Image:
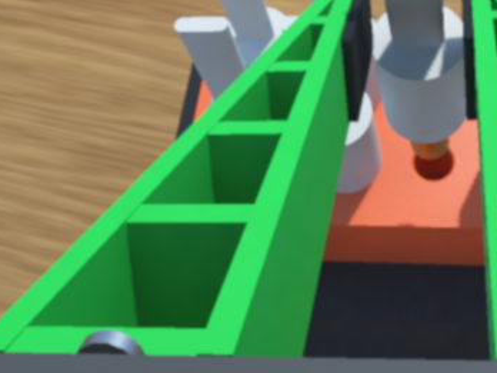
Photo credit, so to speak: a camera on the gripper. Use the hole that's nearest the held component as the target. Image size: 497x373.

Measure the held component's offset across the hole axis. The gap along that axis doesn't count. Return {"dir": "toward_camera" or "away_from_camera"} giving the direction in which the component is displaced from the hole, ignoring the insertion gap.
{"dir": "toward_camera"}
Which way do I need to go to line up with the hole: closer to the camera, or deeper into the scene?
Deeper into the scene.
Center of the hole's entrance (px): (433, 161)
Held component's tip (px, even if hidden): (430, 142)
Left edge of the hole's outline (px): (413, 163)
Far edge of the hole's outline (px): (431, 143)
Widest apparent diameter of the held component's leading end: 37 px
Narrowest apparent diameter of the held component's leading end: 34 px
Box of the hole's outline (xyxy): [413, 143, 453, 180]
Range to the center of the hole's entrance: 21.7 cm
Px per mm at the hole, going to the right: 4.0
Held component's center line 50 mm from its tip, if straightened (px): (415, 13)
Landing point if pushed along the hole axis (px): (434, 184)
